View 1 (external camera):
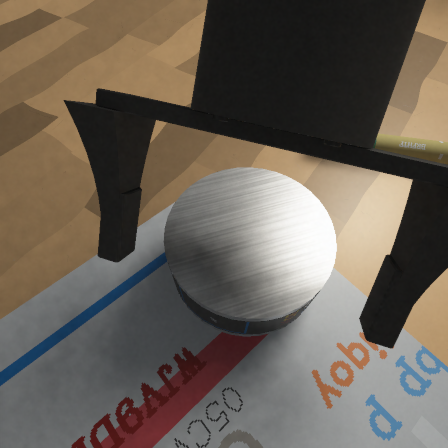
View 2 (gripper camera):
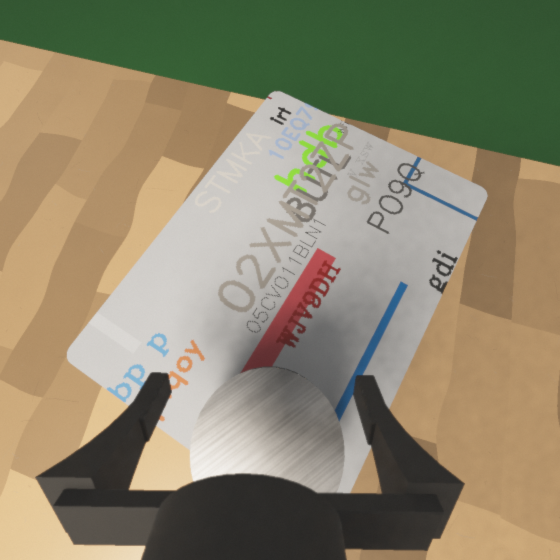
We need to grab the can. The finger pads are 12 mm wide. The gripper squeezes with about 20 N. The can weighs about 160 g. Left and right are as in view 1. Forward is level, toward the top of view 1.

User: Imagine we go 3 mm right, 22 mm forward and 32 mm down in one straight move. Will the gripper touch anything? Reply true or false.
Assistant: false
